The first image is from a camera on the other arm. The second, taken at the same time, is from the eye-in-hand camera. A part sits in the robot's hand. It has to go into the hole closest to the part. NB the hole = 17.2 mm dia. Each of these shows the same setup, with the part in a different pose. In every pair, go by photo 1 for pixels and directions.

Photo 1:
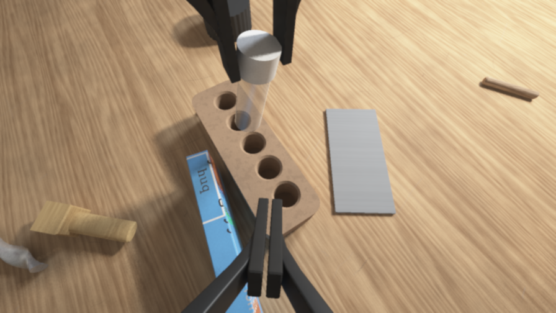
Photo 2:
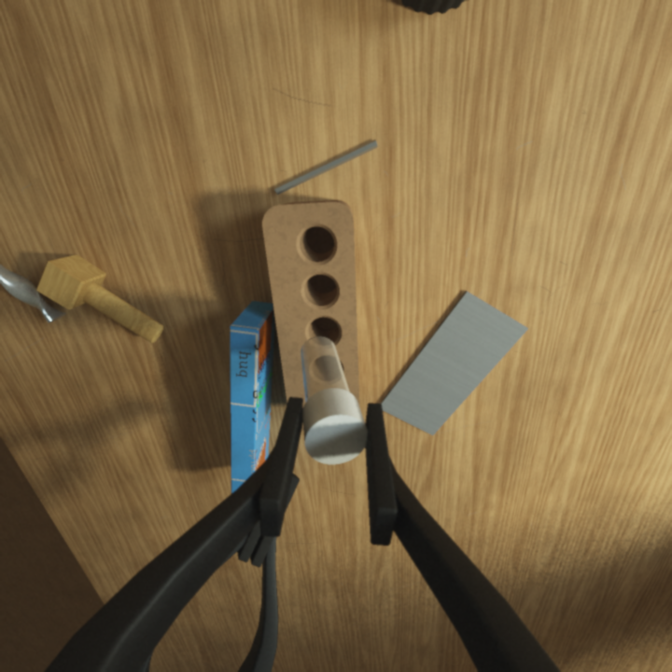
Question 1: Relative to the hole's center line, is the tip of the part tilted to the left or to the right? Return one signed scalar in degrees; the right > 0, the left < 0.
-11

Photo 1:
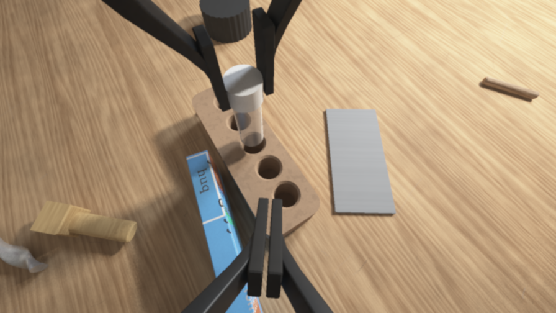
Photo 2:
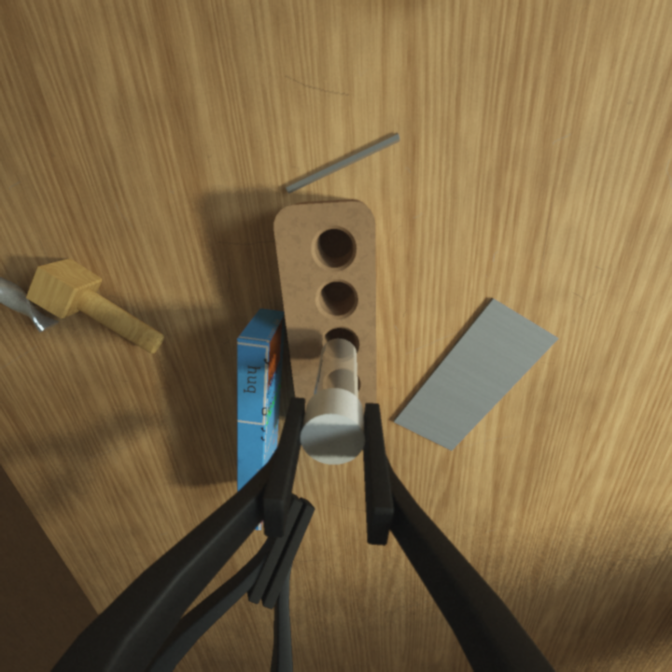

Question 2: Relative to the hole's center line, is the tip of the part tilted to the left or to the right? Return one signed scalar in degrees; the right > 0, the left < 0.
0

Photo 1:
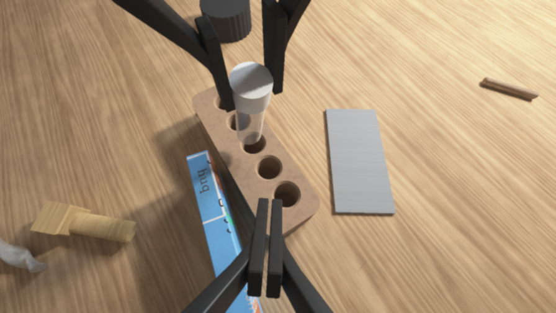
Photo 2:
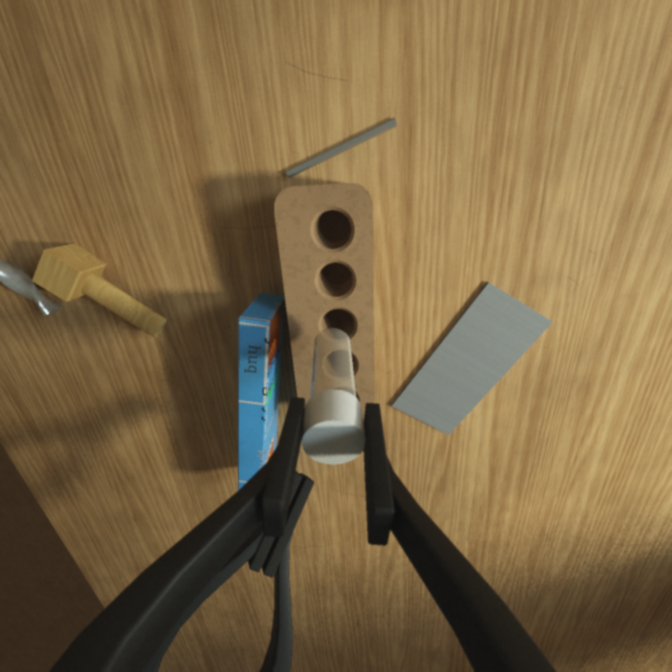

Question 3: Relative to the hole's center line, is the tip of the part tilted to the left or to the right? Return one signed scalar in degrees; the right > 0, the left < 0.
-5

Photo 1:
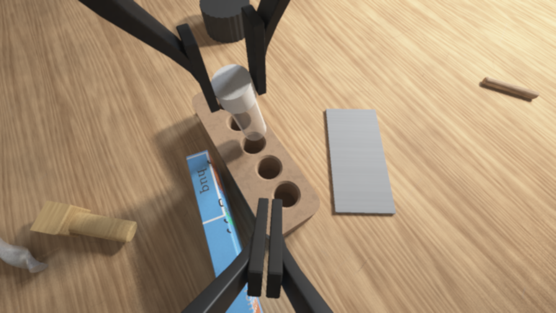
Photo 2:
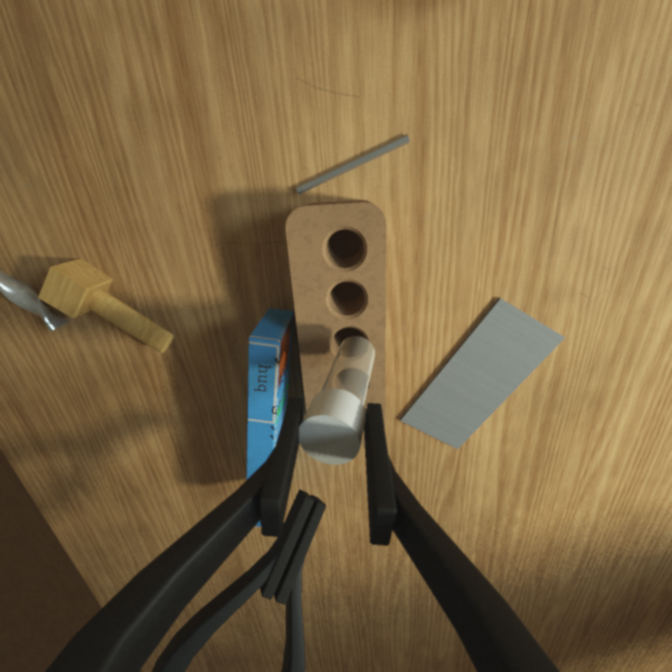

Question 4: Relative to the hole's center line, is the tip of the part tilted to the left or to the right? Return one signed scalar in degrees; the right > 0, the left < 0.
+9

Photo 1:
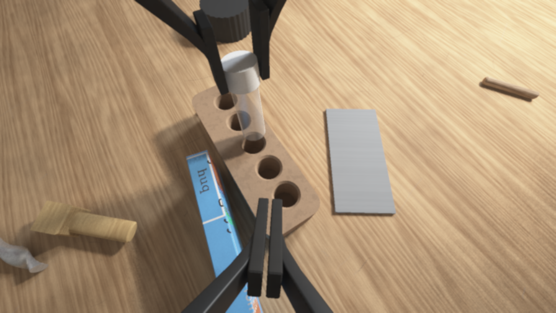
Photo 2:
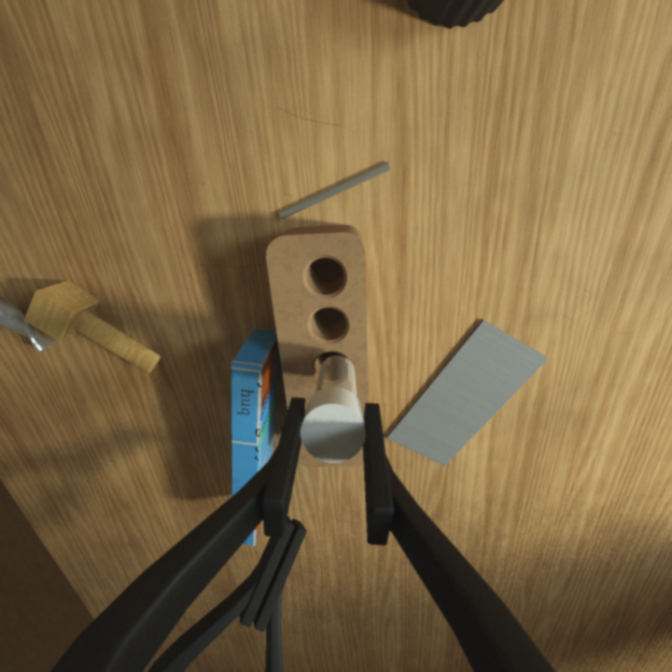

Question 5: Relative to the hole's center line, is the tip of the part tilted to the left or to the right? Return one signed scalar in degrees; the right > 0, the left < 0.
+3
